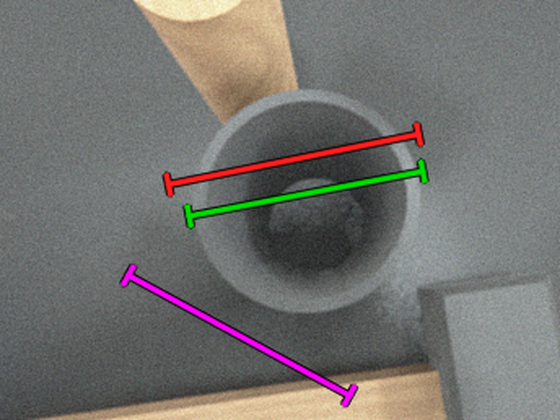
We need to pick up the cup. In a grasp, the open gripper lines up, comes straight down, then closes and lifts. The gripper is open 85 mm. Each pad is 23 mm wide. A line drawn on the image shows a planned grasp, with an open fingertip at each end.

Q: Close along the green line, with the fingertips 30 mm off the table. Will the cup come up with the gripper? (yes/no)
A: yes
